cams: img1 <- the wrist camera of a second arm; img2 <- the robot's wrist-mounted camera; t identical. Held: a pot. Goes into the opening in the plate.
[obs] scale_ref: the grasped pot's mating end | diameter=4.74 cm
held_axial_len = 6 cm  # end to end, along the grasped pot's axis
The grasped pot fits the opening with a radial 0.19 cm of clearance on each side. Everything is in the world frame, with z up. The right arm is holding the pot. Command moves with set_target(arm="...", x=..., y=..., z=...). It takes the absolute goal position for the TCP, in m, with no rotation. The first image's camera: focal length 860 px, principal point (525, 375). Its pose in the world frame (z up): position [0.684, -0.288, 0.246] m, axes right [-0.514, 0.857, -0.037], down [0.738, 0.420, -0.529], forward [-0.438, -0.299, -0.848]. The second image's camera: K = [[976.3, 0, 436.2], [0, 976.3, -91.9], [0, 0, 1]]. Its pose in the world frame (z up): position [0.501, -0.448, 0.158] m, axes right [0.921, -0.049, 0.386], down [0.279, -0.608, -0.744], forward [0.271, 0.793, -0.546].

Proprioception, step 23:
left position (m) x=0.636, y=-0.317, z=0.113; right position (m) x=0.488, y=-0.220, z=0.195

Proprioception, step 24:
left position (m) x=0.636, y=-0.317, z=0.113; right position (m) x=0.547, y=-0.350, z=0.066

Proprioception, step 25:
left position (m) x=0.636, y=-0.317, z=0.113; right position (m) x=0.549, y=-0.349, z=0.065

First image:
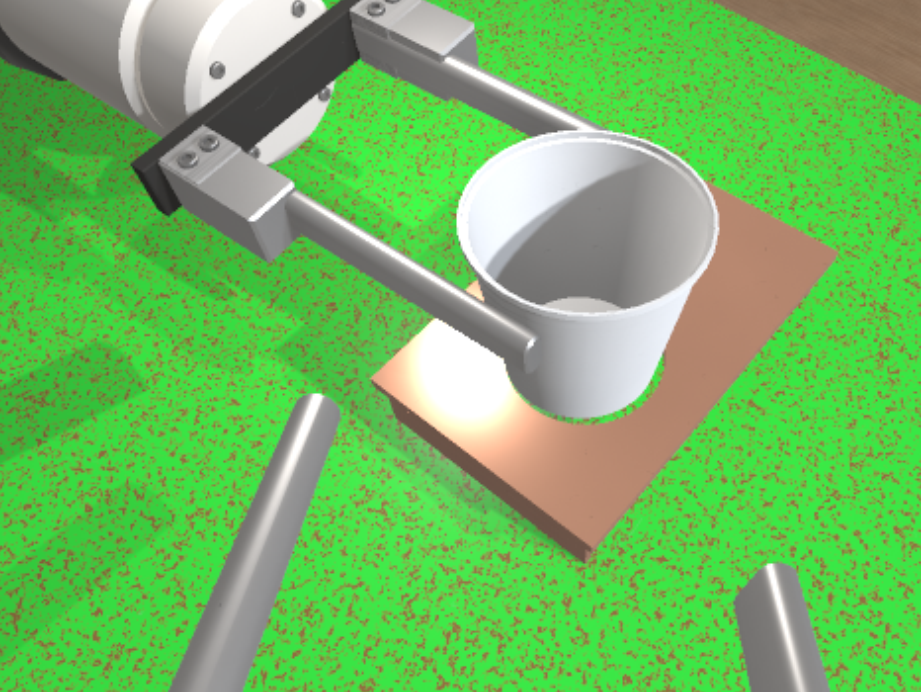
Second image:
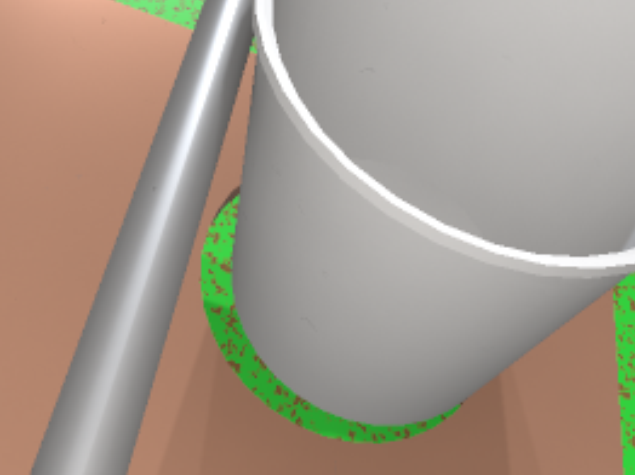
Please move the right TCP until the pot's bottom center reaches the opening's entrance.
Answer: set_target(arm="right", x=0.546, y=-0.349, z=0.062)
